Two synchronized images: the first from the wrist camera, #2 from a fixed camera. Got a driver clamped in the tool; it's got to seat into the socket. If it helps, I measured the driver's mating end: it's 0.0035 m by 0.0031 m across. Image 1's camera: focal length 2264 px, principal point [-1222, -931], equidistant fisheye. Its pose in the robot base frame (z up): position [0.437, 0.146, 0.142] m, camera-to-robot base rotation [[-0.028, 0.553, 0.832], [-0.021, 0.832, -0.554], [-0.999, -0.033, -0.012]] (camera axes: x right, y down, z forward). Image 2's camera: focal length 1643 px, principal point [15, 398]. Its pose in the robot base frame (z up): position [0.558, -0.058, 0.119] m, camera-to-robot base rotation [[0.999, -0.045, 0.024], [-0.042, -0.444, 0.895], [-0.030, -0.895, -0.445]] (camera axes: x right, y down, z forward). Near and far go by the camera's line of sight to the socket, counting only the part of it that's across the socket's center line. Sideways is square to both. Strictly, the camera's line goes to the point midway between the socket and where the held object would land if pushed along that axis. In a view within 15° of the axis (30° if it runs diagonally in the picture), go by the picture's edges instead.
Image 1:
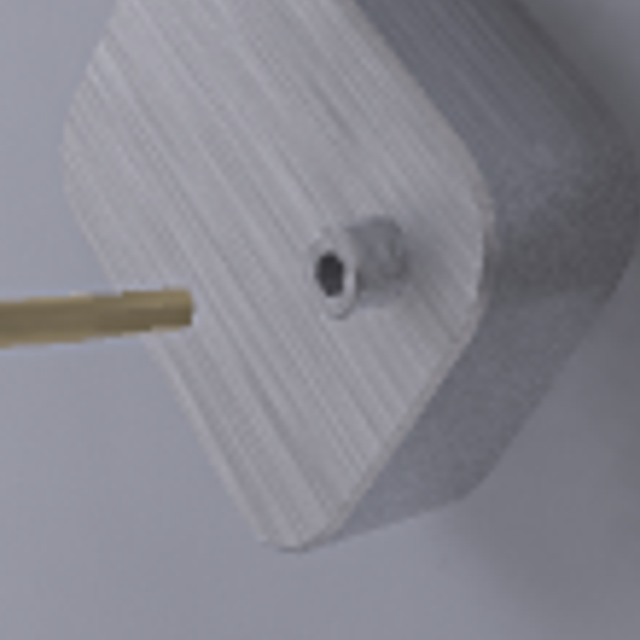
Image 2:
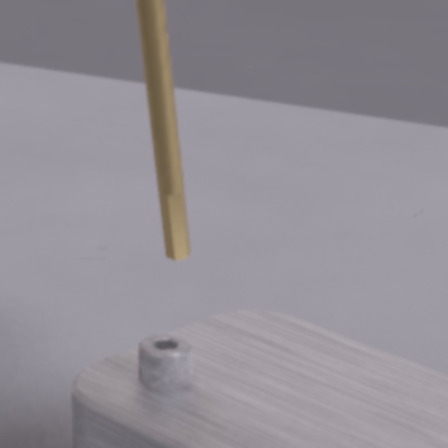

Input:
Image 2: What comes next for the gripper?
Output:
Tilt the driver's rear end 6.5 degrees right and 6.7 degrees away from the camera, pivoting on its tip. Shift the driver 1.7 mm left. Then guide it straight in.
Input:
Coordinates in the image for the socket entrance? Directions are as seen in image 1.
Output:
[329, 275]
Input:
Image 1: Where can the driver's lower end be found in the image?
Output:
[182, 309]
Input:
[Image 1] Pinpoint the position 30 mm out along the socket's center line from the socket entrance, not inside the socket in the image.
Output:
[5, 348]
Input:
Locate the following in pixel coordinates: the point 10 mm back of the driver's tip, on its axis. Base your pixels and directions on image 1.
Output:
[82, 318]
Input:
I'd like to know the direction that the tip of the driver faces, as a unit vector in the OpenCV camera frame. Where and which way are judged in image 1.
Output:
[0.98, 0.19, 0.06]
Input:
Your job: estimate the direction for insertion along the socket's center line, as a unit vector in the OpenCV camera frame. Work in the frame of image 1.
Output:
[1.00, 0.03, 0.01]
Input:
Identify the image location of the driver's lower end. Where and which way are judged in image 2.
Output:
[178, 255]
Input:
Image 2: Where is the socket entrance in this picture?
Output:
[165, 343]
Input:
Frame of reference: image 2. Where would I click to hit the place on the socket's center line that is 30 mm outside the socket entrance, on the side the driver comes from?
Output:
[167, 135]
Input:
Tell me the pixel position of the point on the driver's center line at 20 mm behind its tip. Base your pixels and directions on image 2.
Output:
[163, 119]
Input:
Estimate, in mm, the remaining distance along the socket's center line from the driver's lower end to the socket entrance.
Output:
13.1 mm
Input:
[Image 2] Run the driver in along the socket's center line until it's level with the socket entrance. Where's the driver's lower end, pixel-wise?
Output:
[177, 343]
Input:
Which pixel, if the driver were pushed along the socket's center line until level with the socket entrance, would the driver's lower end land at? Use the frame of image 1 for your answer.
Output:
[315, 277]
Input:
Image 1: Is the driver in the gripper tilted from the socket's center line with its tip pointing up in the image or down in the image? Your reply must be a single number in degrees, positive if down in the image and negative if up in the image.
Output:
5.6
